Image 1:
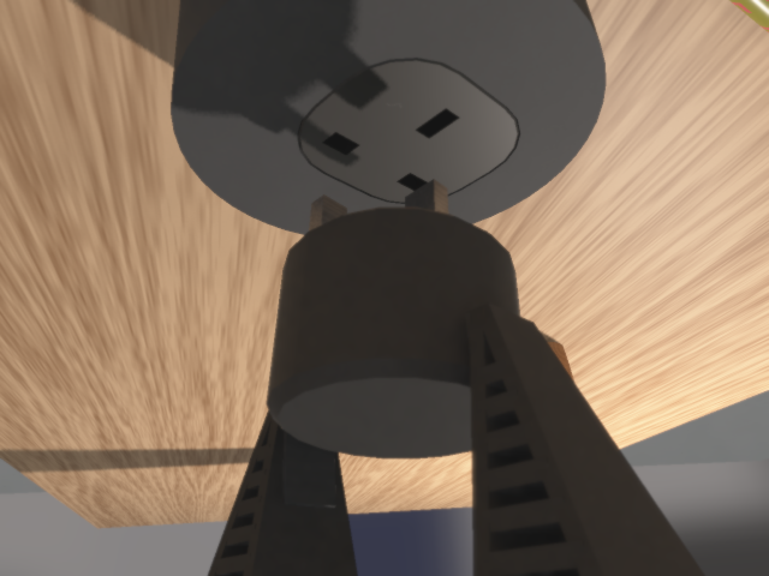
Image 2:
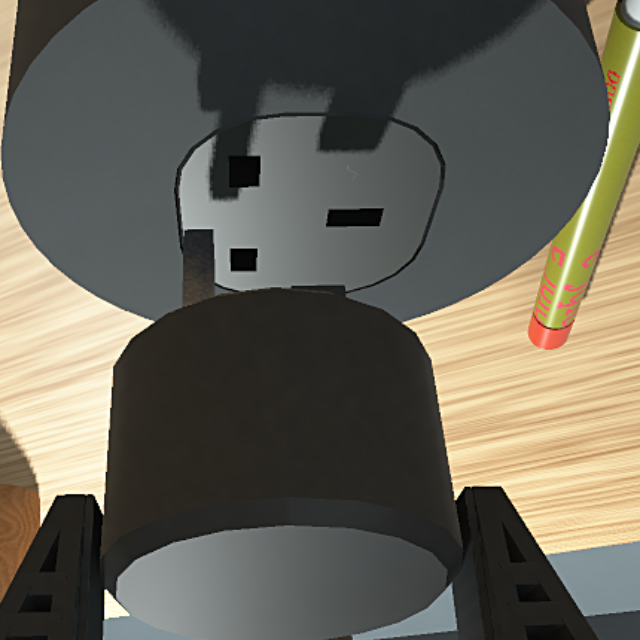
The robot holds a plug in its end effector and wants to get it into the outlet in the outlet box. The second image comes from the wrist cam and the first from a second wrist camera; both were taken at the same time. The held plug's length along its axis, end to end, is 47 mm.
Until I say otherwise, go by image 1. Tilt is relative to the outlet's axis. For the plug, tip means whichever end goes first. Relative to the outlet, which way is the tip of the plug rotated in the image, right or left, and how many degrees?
Right, 5 degrees
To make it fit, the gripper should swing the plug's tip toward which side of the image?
Left
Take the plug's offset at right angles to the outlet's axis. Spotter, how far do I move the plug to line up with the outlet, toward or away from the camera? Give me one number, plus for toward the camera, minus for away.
+5.4 mm
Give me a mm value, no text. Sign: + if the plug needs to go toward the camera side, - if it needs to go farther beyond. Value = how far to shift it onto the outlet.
5.4
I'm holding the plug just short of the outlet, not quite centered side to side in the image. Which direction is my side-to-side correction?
Rightward.
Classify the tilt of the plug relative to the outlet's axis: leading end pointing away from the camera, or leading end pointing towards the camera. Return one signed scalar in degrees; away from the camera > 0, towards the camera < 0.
6
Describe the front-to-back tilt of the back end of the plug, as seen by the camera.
Leaning toward the camera
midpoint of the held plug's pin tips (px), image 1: (399, 207)
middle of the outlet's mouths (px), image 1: (410, 142)
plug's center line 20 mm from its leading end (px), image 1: (398, 289)
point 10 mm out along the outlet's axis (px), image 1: (415, 181)
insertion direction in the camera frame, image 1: [-0.08, -0.89, 0.45]
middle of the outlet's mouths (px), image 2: (305, 218)
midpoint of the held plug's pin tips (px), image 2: (266, 292)
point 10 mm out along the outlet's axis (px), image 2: (309, 273)
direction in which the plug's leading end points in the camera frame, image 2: [-0.02, -0.85, 0.52]
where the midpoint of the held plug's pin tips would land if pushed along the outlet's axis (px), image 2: (263, 225)
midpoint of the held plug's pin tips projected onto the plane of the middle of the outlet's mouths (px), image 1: (394, 160)
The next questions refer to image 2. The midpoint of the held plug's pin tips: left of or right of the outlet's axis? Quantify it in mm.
6.5 mm left
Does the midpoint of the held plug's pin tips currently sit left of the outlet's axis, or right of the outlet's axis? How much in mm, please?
6.5 mm left
